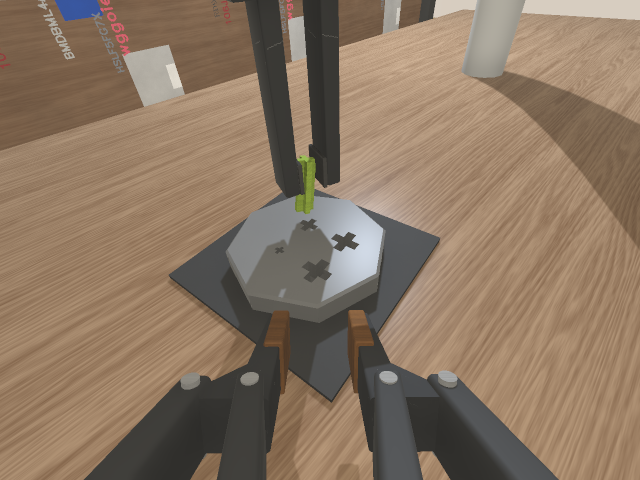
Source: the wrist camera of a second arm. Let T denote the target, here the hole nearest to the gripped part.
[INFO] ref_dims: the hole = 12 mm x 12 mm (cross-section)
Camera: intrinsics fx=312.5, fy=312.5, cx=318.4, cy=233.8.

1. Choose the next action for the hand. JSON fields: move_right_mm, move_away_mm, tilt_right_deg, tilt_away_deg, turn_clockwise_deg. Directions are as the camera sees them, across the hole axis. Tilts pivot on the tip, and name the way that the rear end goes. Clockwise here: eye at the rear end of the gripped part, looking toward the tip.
{"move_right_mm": 1.8, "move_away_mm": -4.8, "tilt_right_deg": -7, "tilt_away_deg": -8, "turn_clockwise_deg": -28}
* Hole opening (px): (308, 224)
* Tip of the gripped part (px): (304, 209)
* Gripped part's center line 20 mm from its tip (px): (305, 180)
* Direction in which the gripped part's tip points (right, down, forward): [-0.05, 0.82, 0.56]
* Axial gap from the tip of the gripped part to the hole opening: 8.8 mm
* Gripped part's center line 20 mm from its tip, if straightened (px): (301, 182)
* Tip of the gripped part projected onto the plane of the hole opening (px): (305, 220)
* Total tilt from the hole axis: 10°
